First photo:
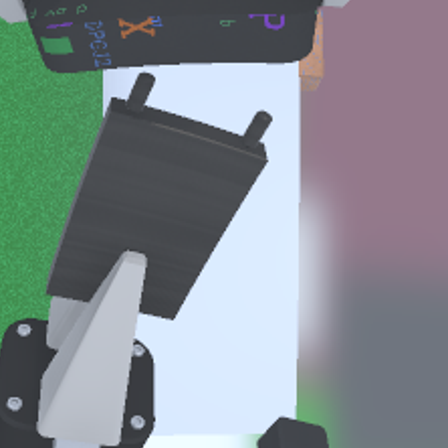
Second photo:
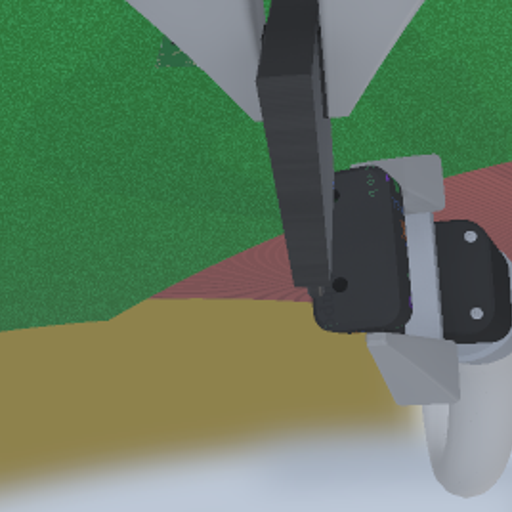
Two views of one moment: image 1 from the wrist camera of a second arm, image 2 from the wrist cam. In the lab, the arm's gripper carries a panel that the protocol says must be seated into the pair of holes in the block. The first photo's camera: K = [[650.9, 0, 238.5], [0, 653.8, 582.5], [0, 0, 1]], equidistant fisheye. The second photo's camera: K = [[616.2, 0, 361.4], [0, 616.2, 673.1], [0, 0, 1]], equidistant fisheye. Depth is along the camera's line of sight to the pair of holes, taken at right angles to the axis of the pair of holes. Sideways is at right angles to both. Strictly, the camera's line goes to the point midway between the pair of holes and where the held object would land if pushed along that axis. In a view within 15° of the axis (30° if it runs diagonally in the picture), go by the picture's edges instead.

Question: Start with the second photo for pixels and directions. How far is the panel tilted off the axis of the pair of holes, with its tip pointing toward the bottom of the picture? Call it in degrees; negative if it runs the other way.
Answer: 33
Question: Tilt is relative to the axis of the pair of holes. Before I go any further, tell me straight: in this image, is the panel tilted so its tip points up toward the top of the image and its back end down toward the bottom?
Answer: No
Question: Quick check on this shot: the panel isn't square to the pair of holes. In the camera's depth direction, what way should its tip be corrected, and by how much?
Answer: Toward the camera, 4°
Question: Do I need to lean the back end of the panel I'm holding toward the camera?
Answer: No.
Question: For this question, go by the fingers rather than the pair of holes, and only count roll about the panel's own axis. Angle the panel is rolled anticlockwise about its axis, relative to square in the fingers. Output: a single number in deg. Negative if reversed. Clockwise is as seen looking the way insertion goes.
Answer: 0
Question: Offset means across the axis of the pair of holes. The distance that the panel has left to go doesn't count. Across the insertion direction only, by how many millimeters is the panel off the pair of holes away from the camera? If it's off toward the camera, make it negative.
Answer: -7.3 mm
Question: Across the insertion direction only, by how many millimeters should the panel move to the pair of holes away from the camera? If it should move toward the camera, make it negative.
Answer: +7.3 mm
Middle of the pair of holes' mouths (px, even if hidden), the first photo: (166, 19)
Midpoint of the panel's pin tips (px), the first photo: (208, 94)
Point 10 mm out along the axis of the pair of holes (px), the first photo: (170, 49)
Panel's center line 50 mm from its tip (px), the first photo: (137, 237)
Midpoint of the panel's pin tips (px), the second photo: (317, 249)
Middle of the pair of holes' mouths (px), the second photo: (335, 239)
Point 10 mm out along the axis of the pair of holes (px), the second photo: (322, 233)
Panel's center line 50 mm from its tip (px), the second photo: (302, 116)
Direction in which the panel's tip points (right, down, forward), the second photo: [0.00, -0.02, 1.00]
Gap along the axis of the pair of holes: 22.9 mm
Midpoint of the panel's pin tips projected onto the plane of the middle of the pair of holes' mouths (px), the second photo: (348, 261)
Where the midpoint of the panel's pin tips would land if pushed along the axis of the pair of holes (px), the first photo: (204, 27)
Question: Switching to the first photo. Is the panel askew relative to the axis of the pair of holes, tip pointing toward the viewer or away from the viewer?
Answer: Away
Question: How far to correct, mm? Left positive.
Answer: 7.7 mm
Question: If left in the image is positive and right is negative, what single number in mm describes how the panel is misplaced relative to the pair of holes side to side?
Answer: -7.7 mm
